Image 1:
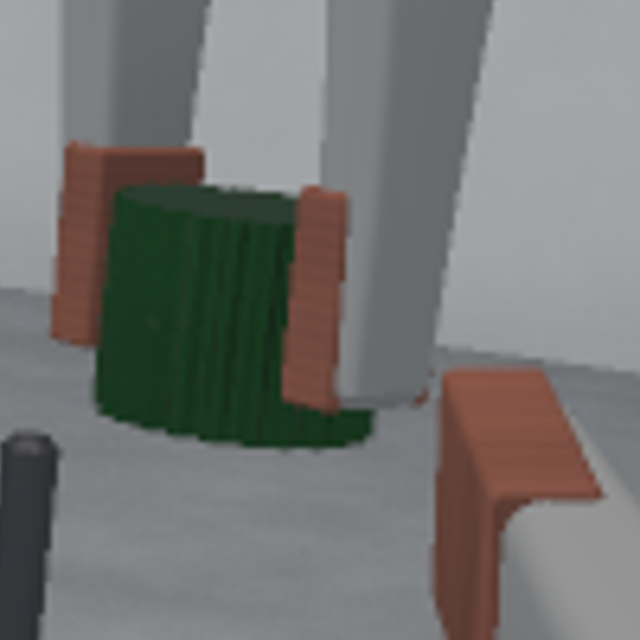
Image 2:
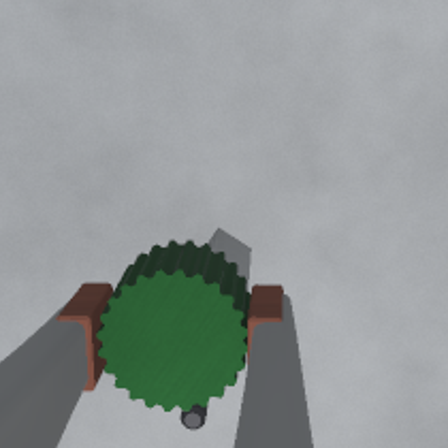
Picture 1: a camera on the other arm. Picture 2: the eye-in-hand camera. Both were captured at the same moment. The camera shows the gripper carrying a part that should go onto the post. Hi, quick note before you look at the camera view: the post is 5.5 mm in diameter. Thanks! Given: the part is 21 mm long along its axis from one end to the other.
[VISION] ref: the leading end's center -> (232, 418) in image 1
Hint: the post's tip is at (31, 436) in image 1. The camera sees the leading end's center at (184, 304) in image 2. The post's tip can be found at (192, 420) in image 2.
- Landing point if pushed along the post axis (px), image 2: (184, 304)
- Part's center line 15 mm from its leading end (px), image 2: (177, 330)
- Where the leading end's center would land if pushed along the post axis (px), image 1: (232, 419)
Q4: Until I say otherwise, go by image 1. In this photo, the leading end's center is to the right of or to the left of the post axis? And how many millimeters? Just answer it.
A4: Right, 19.0 mm
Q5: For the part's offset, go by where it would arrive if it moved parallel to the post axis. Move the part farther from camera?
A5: No
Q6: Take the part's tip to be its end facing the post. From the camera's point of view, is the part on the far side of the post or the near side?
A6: The far side
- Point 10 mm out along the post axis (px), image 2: (188, 442)
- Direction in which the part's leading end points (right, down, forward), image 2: [-0.03, -0.27, 0.96]
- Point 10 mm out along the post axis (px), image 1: (42, 330)
